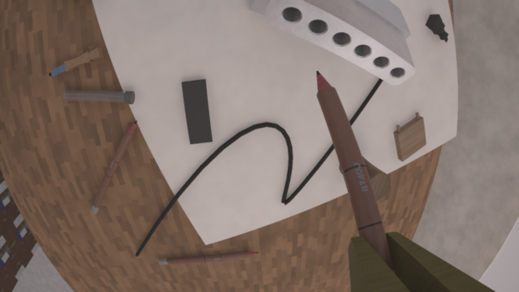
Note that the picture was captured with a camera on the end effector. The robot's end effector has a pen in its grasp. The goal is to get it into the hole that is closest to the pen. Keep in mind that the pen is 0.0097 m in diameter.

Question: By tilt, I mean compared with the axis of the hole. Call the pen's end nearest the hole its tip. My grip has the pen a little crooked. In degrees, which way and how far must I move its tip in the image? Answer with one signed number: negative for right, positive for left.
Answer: -17°
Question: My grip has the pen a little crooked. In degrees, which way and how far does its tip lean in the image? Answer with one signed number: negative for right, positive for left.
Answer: 17°
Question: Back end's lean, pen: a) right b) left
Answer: a
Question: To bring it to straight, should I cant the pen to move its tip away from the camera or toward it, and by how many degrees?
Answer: Tip toward the camera, 2°
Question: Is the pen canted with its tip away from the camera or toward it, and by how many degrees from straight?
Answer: Tip away from the camera, 2°
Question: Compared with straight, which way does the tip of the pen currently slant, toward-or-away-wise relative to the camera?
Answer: Away from the camera
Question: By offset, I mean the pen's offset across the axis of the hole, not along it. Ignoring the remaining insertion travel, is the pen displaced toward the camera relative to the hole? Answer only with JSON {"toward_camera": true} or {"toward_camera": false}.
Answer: {"toward_camera": false}
